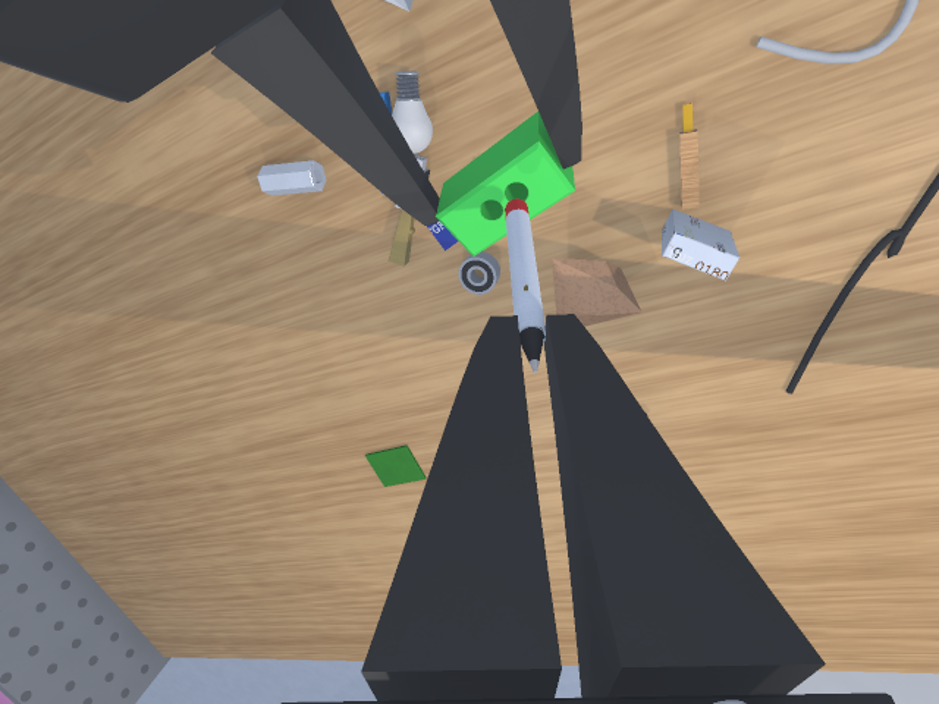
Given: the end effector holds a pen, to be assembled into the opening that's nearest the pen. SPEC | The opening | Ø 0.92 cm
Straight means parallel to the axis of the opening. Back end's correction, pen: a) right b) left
b
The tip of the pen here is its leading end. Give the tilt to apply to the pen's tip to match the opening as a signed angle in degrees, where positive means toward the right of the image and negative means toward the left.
+5°
